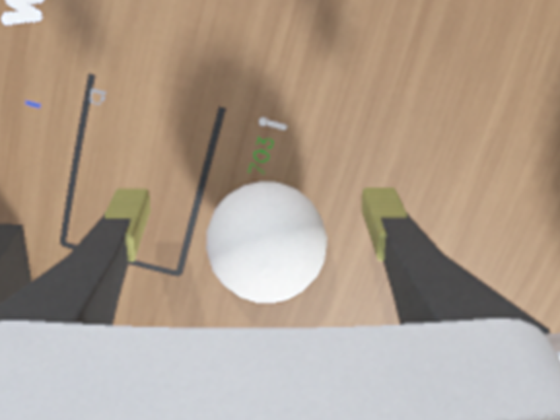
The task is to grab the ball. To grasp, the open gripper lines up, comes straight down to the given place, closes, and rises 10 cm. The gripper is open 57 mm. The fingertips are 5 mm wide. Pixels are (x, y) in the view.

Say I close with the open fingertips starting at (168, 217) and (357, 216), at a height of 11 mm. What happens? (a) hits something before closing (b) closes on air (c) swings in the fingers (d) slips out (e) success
e
